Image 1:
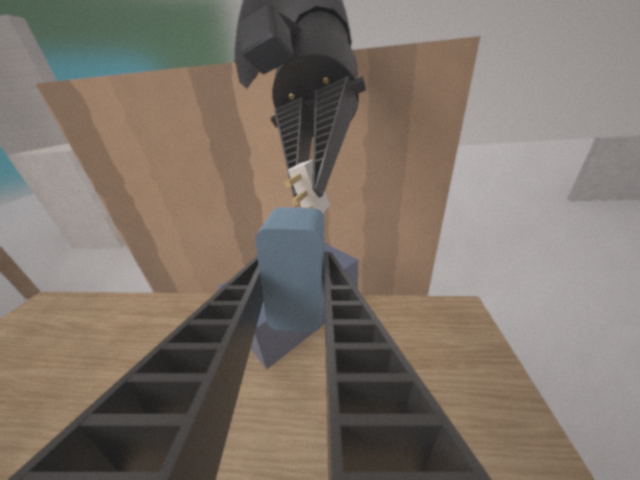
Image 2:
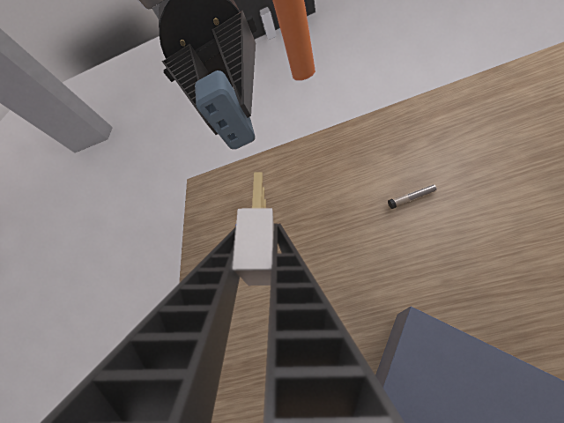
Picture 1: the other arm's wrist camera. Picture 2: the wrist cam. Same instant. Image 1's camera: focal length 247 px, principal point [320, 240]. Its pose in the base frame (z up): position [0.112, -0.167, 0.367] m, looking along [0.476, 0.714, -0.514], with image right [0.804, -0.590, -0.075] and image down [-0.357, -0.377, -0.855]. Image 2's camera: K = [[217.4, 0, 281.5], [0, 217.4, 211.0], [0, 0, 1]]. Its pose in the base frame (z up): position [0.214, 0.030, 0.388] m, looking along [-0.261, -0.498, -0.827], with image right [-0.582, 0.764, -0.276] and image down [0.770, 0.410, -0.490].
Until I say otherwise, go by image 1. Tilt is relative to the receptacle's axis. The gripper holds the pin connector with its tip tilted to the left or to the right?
The tip is tilted to the left.
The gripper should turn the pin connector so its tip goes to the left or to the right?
So the tip goes to the right.
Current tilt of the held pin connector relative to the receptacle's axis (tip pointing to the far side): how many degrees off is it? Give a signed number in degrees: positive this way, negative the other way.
5
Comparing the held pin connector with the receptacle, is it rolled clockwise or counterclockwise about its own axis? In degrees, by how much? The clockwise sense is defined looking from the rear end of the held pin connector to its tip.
Clockwise, 19°
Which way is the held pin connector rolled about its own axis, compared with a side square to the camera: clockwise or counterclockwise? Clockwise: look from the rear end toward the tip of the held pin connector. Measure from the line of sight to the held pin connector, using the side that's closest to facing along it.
Counterclockwise
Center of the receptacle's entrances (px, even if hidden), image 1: [307, 249]
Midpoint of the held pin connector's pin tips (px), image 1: [294, 202]
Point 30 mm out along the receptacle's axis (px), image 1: [313, 221]
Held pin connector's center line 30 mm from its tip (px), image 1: [309, 189]
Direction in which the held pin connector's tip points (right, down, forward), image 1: [-0.29, 0.45, -0.84]
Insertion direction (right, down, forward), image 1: [-0.06, 0.46, -0.89]
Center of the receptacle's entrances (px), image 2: [222, 124]
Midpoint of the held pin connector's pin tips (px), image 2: [260, 189]
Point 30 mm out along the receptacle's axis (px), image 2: [227, 158]
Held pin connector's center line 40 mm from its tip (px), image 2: [257, 271]
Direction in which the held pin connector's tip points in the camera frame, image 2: [-0.01, -0.89, 0.45]
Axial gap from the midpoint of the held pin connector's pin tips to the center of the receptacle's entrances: 0.0601 m
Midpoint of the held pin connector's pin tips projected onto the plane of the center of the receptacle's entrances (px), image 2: [242, 113]
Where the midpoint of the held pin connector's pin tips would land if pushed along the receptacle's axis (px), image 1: [272, 247]
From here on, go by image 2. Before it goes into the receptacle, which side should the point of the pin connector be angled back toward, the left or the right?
It should be angled back toward the left.
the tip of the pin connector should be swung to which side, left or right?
left
